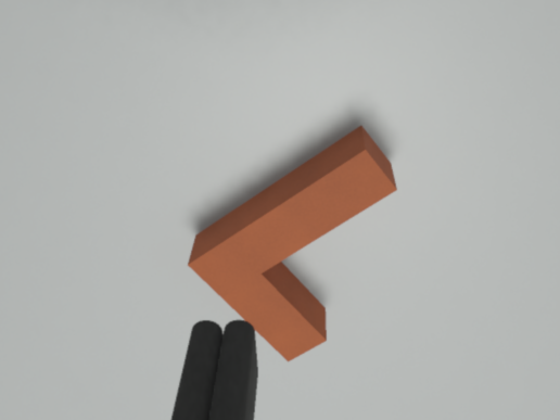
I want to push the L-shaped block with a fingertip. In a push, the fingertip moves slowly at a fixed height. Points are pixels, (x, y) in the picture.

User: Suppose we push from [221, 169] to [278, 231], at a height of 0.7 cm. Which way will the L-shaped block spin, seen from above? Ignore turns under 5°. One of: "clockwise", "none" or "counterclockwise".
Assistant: none
